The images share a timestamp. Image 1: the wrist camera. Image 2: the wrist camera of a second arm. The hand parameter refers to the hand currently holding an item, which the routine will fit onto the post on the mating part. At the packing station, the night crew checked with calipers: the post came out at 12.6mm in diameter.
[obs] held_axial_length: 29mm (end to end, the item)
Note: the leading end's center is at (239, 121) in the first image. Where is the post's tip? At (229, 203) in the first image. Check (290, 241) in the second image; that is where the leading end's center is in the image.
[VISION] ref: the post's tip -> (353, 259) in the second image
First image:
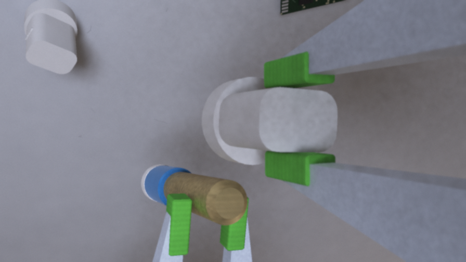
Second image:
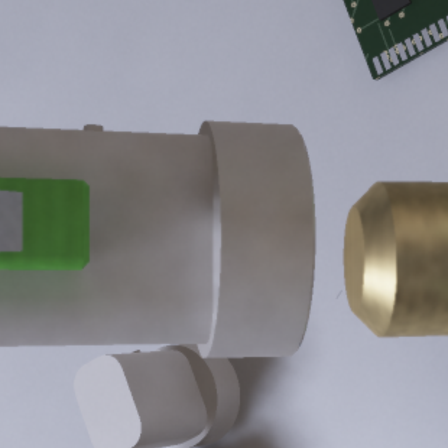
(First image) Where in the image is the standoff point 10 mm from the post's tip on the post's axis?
(245, 207)
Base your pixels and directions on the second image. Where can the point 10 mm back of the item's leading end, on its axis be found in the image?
(187, 239)
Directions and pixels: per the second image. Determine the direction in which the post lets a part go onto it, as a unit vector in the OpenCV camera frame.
[0.96, -0.02, 0.27]
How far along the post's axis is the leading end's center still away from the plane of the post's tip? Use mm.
1.7 mm
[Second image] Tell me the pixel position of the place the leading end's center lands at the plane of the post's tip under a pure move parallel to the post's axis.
(307, 240)
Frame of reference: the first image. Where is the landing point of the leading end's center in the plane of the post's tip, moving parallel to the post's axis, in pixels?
(237, 121)
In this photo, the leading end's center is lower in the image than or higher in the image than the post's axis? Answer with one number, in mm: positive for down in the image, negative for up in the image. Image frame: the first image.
-22.7
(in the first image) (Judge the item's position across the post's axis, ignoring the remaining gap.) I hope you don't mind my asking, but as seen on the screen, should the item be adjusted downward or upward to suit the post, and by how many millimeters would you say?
Downward, 22.7 mm
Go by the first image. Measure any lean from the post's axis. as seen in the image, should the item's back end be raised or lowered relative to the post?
it should be raised.
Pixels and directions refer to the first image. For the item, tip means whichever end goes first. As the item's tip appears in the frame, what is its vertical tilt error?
Tip tilted up
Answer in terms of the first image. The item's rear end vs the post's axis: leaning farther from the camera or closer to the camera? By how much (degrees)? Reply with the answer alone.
1° farther
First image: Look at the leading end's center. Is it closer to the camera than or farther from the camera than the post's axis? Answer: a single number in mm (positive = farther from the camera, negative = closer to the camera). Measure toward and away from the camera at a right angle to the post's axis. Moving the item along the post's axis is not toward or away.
+0.5
